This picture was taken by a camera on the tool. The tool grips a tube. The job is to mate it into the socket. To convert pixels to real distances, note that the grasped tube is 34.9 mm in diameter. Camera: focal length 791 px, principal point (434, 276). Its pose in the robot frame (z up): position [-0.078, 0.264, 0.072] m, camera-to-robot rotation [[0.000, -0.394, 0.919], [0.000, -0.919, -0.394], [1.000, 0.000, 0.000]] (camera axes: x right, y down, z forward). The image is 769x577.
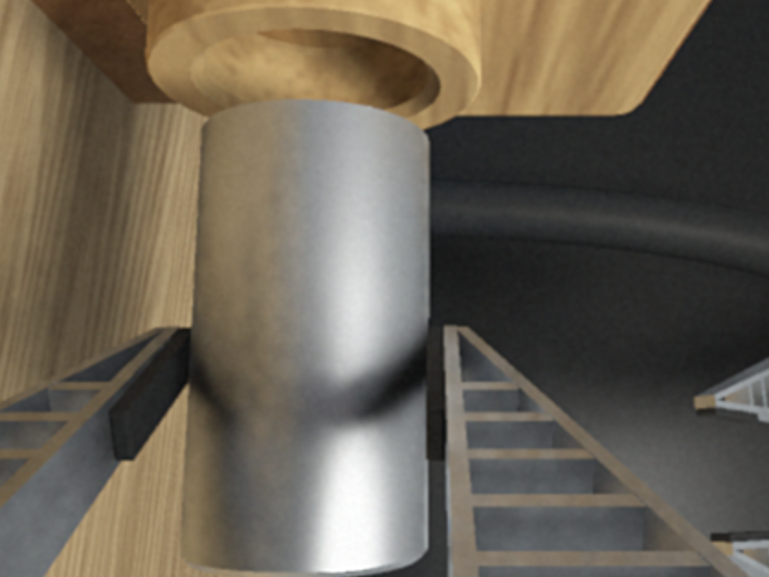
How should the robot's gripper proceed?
It's lined up and straight, so slide it straight in.
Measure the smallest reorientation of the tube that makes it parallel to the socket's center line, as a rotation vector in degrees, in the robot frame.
[0, 0, 0]
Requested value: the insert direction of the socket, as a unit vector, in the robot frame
[0.54, 0.84, 0.00]
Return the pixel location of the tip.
(317, 142)
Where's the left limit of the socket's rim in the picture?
(204, 79)
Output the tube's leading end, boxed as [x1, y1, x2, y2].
[202, 99, 427, 174]
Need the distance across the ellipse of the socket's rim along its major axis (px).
225
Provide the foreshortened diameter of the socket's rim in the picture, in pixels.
89
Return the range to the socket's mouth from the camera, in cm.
13.0 cm
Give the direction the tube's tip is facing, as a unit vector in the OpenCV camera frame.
[0.00, -0.99, 0.16]
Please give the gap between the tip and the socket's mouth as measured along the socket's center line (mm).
9.1
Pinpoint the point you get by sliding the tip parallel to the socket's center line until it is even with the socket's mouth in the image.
(318, 87)
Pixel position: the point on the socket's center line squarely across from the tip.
(316, 141)
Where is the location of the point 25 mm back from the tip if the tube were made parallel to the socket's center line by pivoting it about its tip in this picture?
(313, 300)
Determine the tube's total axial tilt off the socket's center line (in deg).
0.1
